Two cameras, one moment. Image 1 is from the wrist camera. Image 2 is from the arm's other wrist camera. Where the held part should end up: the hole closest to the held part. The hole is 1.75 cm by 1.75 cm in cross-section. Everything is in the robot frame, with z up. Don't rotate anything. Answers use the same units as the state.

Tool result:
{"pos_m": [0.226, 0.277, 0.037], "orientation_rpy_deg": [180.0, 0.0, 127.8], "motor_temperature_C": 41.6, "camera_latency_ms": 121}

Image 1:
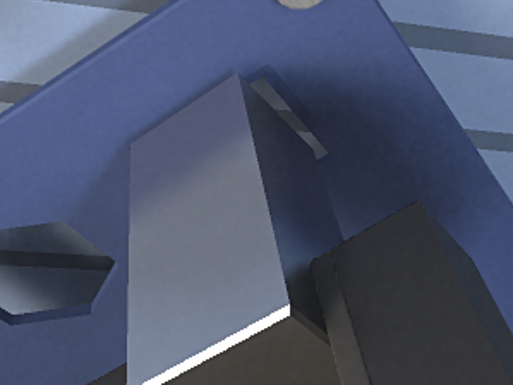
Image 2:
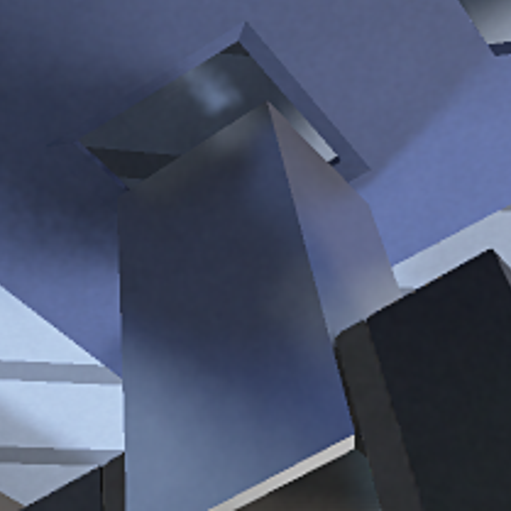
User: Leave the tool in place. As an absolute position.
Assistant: [0.226, 0.277, 0.037]
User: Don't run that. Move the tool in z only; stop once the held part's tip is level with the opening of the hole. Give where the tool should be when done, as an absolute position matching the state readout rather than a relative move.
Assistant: [0.226, 0.277, 0.036]
